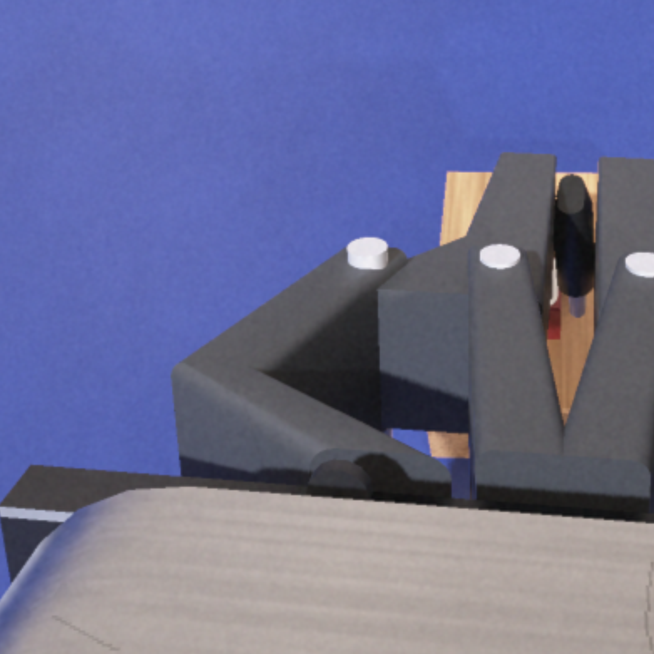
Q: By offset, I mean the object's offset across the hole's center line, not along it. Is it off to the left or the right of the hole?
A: right
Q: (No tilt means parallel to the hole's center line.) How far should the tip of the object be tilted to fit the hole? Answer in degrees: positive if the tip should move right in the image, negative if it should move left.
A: -3°
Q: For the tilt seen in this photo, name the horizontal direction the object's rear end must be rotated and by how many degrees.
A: Right, 3°
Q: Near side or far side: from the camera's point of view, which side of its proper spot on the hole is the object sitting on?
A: Near side
